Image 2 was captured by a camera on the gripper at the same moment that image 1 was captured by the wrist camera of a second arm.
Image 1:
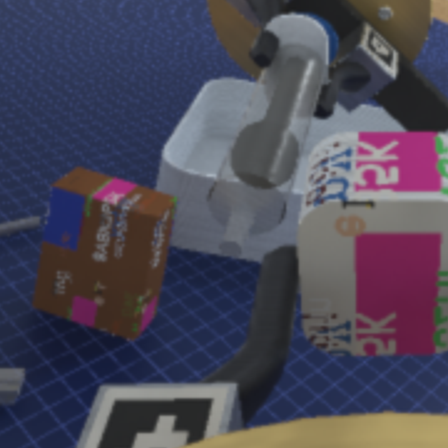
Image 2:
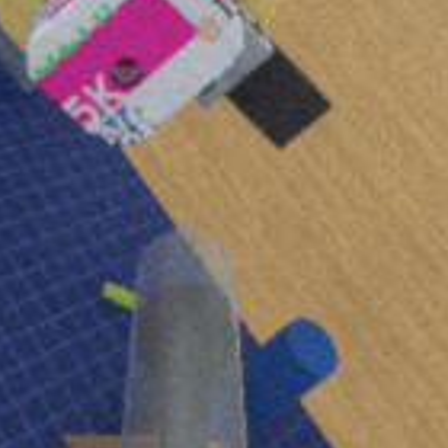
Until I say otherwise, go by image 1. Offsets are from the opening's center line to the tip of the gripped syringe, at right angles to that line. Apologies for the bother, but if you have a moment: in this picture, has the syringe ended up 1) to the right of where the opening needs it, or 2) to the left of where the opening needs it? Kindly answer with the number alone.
2
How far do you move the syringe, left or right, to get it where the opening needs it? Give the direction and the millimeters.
28 mm right
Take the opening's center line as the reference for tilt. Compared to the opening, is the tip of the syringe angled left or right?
Left.
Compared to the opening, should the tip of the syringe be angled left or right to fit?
Right.
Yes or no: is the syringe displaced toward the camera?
No
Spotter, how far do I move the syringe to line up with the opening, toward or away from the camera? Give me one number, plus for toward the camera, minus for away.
+17 mm
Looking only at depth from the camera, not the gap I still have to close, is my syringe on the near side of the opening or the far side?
It's on the far side.
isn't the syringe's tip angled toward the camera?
yes
